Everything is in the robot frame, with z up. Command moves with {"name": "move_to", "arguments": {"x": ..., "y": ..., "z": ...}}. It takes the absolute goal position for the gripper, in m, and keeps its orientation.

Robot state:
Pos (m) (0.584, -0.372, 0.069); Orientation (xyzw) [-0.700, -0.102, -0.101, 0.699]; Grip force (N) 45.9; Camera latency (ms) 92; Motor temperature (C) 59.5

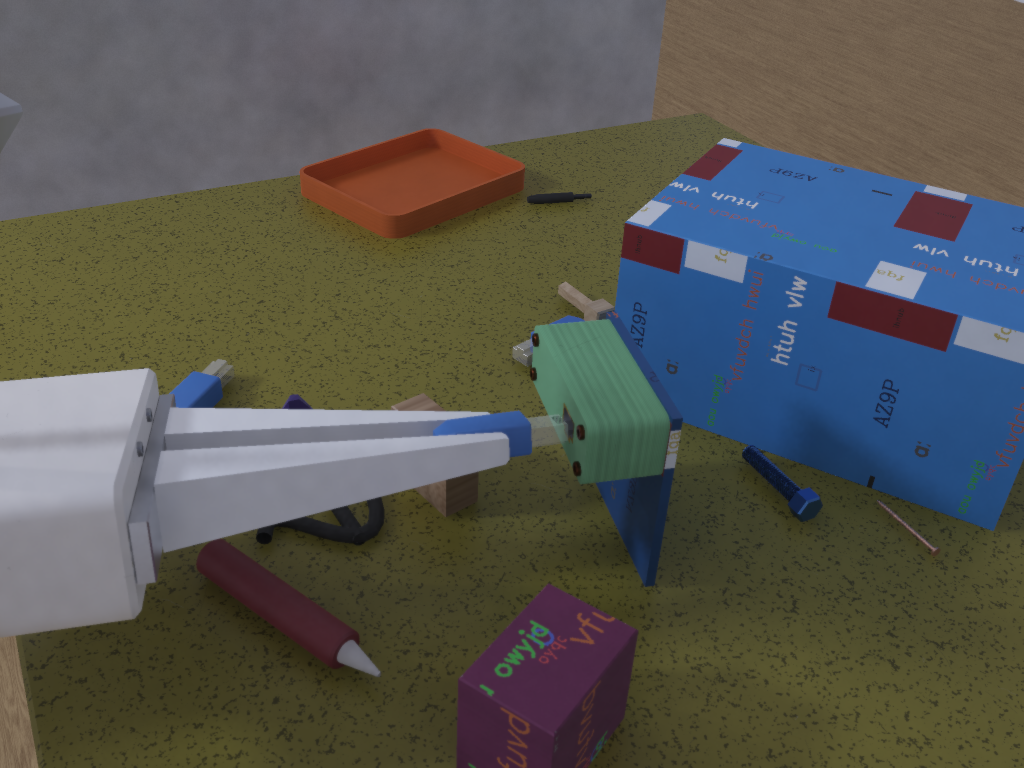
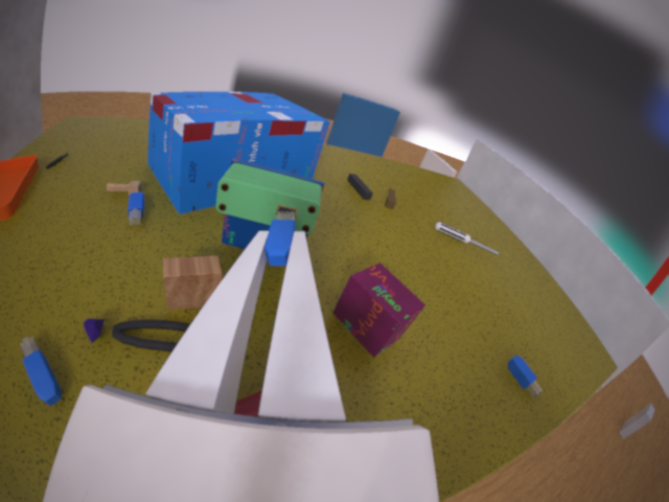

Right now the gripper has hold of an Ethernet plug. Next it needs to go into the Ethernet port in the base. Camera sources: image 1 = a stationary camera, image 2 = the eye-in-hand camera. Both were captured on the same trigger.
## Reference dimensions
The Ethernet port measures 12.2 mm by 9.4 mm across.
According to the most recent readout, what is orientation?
[-0.700, -0.102, -0.101, 0.699]
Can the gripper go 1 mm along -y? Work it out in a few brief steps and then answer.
Now at (0.584, -0.372, 0.069)
Move by (0.000, -0.001, 0.000)
x: 0.584 + 0.000 = 0.584
y: -0.372 - 0.001 = -0.373
z: 0.069 + 0.000 = 0.069
Answer: {"name": "move_to", "arguments": {"x": 0.584, "y": -0.373, "z": 0.069}}
